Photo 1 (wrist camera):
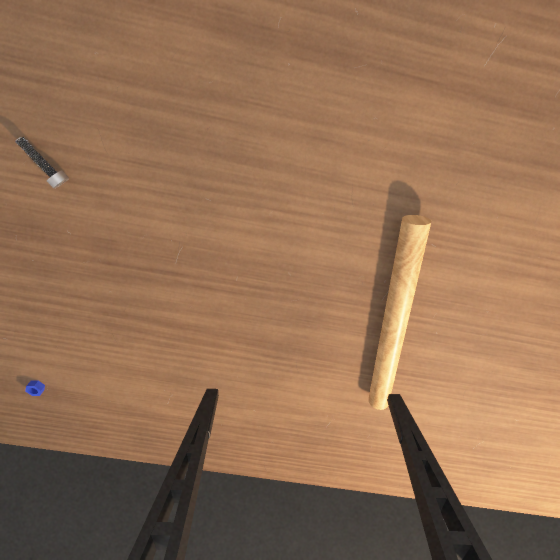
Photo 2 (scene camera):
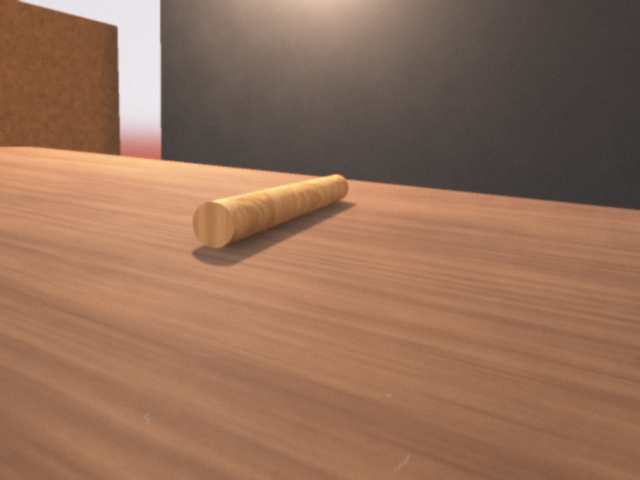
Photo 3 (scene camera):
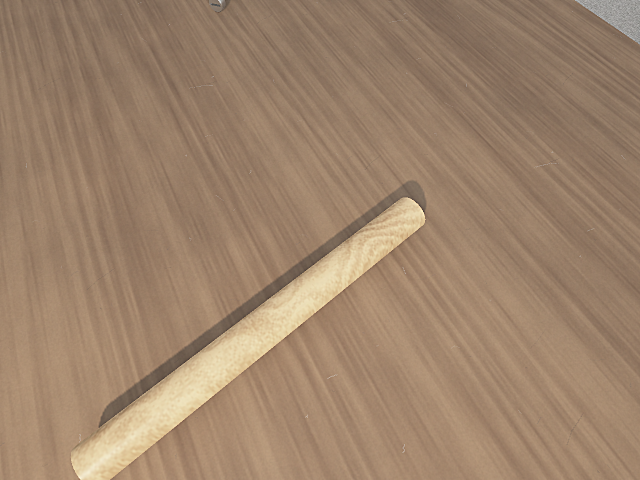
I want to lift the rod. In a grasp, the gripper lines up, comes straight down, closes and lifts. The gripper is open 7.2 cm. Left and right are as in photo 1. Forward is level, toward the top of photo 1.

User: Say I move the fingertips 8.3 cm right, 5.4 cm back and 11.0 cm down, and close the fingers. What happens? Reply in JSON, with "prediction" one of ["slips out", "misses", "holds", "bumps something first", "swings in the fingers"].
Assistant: {"prediction": "holds"}
